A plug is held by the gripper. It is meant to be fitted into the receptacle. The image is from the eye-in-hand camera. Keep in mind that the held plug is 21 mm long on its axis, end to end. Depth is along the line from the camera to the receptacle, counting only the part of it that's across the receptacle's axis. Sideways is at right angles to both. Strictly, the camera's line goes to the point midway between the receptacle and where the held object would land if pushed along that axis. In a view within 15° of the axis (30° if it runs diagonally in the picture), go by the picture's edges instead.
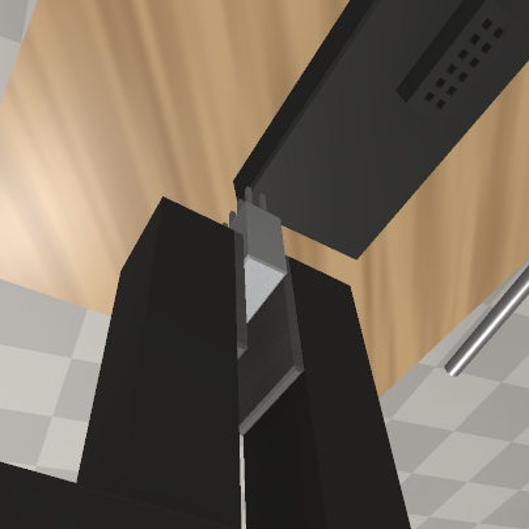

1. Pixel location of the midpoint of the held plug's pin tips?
(235,222)

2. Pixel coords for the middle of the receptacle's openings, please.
(463,65)

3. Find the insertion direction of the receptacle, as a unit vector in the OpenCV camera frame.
[-0.11, -0.67, 0.74]

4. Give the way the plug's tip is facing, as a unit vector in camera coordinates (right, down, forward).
[-0.02, -0.66, 0.75]

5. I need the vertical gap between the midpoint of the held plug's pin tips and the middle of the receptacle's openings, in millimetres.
7.9

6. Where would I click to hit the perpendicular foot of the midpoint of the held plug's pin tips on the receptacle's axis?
(483,85)

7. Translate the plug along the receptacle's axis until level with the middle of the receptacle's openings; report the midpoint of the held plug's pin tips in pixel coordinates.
(230,196)

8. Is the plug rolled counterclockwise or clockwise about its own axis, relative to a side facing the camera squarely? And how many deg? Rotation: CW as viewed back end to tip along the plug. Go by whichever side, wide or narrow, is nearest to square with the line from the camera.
31.2° clockwise

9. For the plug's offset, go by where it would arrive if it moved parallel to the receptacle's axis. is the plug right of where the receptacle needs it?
no

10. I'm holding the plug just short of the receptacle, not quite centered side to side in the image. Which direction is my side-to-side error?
Leftward.

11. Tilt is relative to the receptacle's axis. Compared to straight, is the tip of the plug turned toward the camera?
No

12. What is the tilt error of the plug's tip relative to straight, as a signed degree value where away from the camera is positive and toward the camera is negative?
+3.4°

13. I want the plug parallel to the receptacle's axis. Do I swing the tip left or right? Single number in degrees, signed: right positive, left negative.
-3.9

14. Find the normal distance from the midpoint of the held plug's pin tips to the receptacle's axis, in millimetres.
42.5
